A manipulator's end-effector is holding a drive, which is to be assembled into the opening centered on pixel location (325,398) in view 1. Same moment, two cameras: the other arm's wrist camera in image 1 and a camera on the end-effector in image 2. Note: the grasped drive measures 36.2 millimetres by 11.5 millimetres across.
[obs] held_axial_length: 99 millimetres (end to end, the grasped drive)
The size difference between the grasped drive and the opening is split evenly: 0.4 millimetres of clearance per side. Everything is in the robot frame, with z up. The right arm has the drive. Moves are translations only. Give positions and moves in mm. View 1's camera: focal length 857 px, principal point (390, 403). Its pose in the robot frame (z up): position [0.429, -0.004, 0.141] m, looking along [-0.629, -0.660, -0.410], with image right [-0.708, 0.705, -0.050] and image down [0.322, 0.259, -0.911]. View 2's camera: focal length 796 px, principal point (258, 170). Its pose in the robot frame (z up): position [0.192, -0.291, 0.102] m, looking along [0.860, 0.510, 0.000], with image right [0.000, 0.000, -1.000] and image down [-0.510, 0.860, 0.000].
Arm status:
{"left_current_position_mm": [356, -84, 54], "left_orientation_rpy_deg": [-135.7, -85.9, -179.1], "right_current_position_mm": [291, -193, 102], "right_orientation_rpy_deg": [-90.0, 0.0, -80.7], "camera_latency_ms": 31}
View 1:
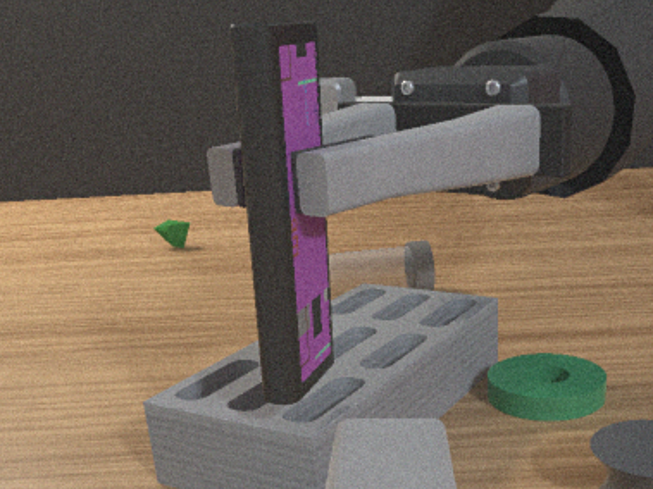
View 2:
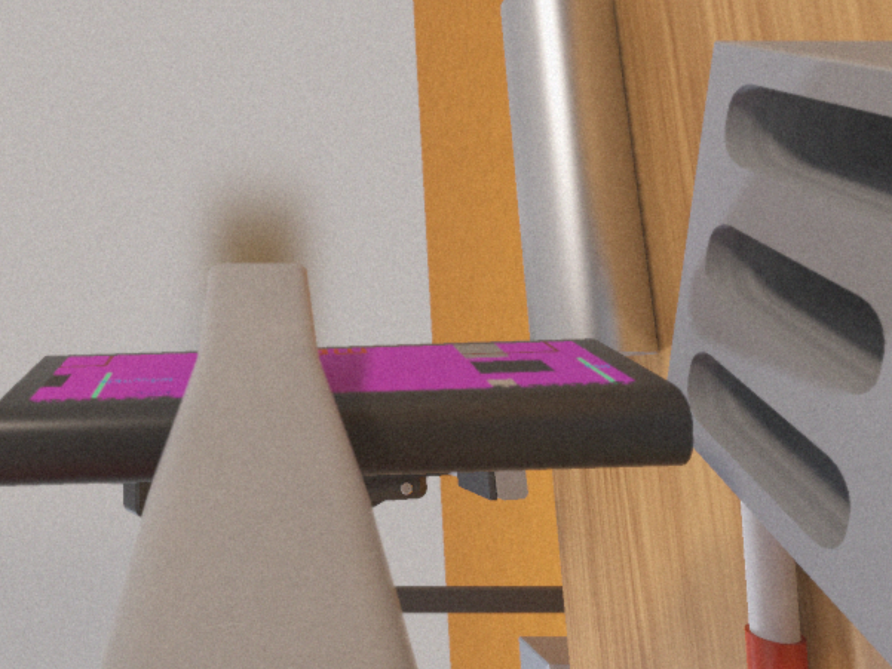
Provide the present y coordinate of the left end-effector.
-84
